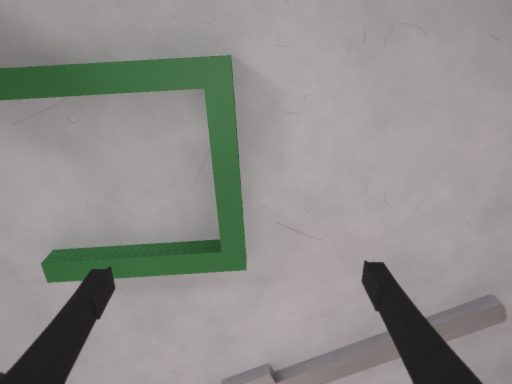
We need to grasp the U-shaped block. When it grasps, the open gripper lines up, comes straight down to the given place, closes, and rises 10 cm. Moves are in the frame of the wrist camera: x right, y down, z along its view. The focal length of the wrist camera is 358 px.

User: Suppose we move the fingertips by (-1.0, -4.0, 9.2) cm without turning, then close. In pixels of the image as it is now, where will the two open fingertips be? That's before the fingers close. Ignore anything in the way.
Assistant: (158, 173) and (301, 171)

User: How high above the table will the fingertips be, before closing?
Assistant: 0.7 cm

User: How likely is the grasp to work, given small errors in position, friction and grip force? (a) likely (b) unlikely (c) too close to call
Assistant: a

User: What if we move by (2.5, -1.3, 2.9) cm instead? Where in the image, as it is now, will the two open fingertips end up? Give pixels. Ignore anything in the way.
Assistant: (200, 229) and (400, 225)

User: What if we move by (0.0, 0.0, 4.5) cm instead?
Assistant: (151, 254) and (333, 249)
